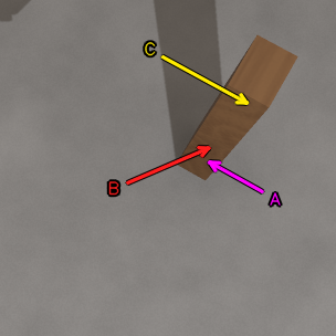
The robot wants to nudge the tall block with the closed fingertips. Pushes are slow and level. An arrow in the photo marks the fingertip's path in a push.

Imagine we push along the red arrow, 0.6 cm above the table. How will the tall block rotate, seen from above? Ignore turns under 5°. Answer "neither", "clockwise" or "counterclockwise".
neither
